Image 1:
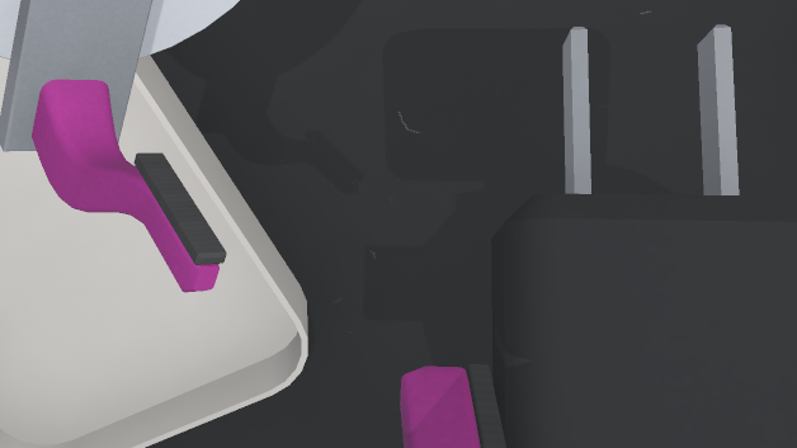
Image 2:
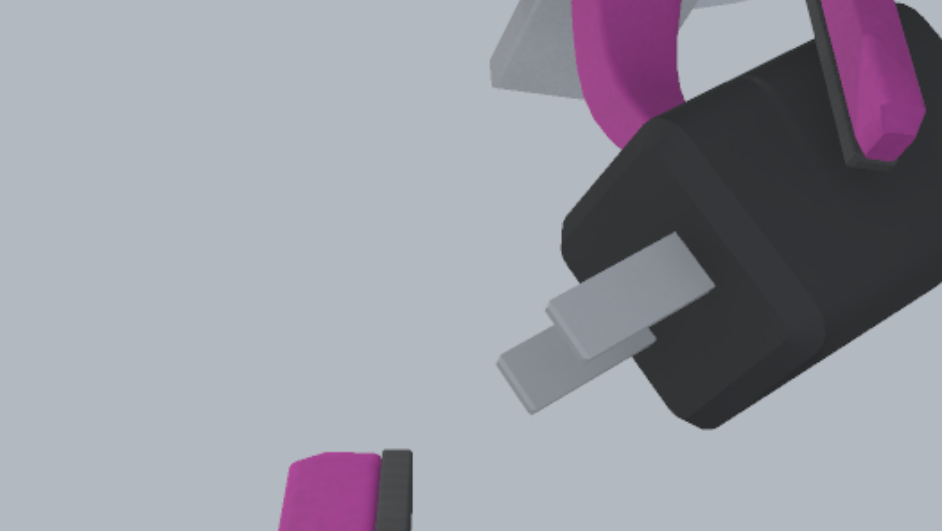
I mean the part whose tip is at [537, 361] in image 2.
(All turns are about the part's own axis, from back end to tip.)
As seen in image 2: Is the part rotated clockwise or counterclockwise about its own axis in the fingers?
Clockwise
